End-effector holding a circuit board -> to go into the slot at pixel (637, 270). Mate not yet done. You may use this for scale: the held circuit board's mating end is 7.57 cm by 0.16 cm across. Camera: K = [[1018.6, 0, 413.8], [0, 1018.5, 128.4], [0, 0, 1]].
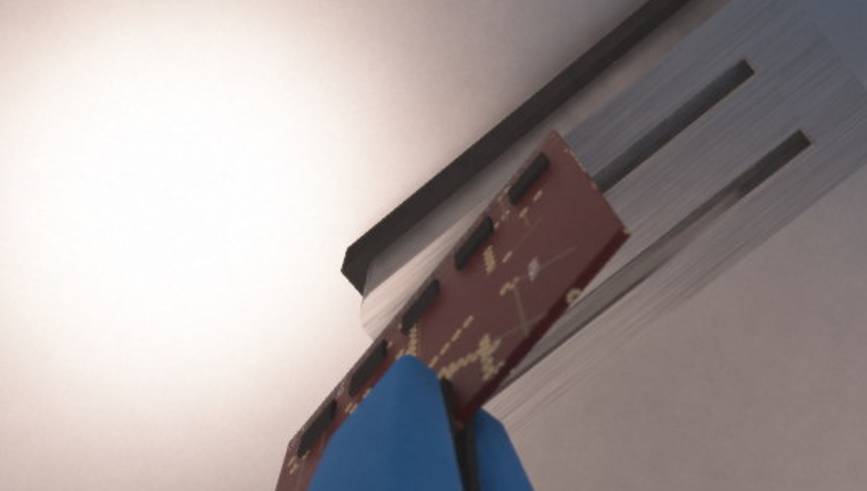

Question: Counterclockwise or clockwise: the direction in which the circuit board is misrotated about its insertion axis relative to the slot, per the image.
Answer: counterclockwise
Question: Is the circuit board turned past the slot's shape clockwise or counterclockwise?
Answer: counterclockwise
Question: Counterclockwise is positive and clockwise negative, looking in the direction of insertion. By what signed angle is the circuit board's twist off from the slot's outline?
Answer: +11°
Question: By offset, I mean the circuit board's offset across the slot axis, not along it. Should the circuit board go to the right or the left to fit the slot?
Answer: It should go to the right.
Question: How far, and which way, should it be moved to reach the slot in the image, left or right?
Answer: 39 mm right
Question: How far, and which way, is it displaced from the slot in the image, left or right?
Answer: 39 mm left
